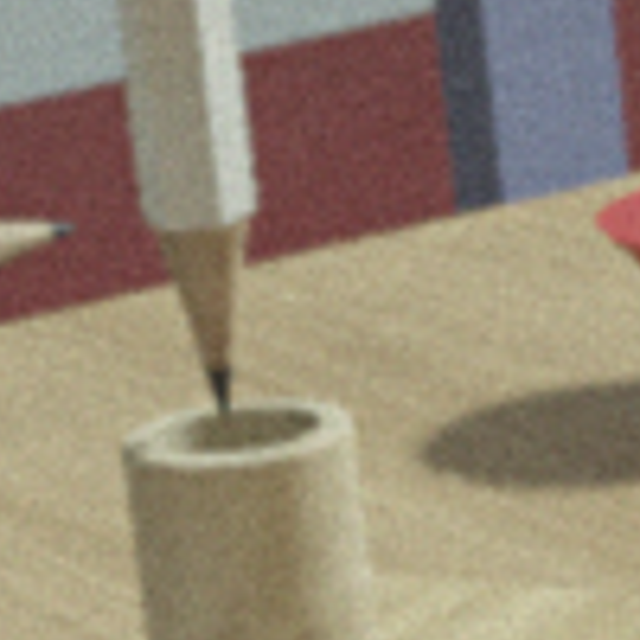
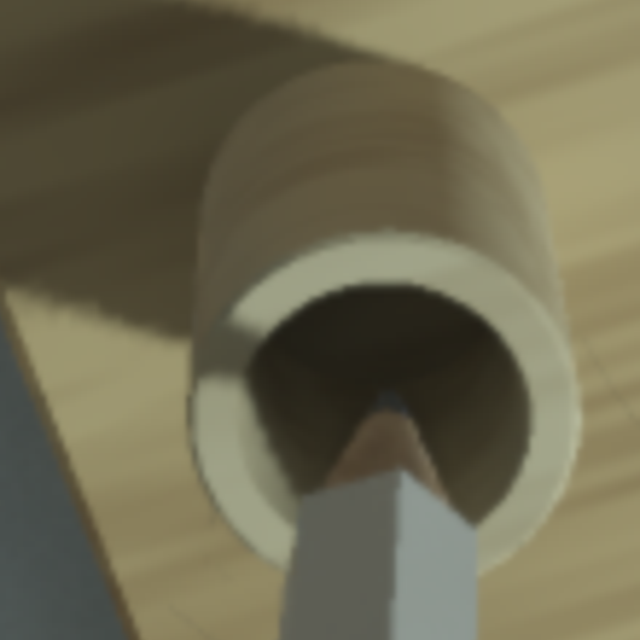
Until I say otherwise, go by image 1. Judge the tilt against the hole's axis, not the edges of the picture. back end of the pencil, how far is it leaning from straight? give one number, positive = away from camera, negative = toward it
-5°
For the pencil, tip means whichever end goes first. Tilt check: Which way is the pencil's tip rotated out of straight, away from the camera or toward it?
The tip is rotated 5° away from the camera.
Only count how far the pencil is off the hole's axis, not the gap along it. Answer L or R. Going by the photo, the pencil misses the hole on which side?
L
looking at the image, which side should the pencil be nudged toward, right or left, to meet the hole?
right
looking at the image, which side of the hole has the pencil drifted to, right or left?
left
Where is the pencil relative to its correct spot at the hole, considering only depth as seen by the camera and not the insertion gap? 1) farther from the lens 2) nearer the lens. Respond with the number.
1
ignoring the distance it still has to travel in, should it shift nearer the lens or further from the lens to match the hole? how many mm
nearer the lens, 2 mm
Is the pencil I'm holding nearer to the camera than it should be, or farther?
It's farther than it should be.
